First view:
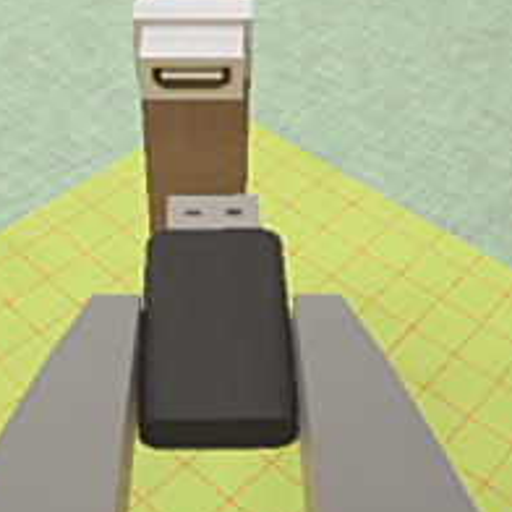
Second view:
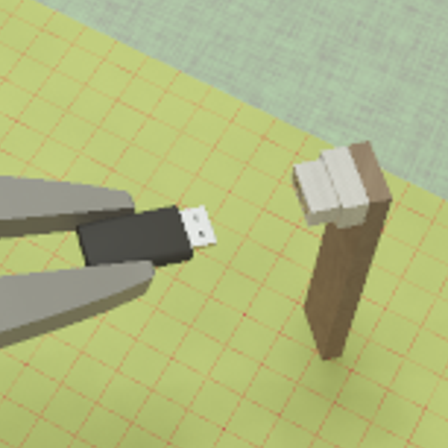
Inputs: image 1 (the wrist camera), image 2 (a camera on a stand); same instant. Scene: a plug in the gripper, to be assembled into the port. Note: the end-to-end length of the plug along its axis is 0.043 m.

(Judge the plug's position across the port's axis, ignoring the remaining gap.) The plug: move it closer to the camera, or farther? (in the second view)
Farther
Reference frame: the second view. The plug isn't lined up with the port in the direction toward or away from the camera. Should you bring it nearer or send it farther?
Farther
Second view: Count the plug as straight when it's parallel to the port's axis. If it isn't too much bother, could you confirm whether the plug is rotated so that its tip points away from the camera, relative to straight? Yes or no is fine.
Yes
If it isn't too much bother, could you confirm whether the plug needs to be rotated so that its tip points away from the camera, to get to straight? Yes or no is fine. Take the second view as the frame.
No
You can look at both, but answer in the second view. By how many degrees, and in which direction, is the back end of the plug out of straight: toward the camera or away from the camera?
3°, toward the camera
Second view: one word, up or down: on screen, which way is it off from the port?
down
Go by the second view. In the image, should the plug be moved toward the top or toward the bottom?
Top
